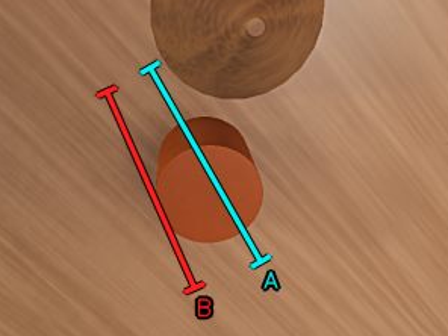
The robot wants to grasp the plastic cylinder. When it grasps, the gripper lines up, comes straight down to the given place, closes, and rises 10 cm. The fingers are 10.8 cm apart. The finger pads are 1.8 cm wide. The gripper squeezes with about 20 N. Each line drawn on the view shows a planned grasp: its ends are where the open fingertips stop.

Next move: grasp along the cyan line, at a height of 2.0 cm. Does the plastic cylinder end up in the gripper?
Yes.
